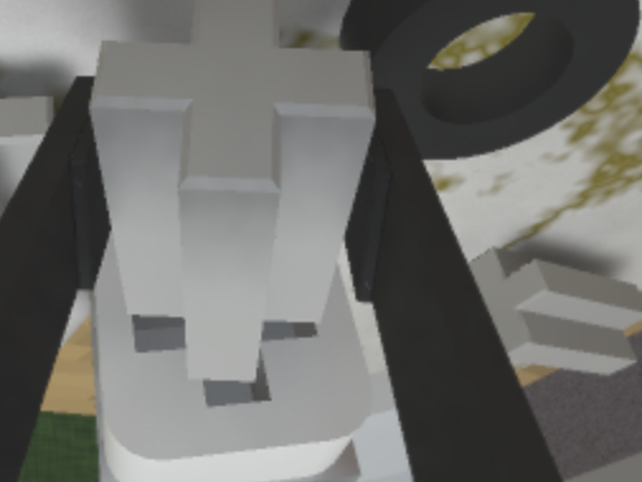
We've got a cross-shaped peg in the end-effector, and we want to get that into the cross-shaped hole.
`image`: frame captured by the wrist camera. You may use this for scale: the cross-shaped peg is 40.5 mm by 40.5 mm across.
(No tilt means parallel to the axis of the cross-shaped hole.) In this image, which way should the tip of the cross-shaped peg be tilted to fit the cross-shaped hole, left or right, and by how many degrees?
Left, 5 degrees
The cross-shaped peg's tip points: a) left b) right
b
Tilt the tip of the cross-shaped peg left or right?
Left
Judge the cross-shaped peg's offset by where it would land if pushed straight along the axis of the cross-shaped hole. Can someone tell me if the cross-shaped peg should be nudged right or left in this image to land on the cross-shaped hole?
It should be nudged right.
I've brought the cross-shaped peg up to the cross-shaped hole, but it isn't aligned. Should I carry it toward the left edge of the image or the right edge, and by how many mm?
The right edge, 1.0 mm
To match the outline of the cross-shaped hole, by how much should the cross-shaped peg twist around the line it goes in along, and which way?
Anticlockwise, 11°.
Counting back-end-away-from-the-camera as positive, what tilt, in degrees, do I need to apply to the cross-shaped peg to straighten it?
2 degrees
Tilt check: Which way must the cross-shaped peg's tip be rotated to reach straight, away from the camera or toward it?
The tip must be rotated 2° toward the camera.
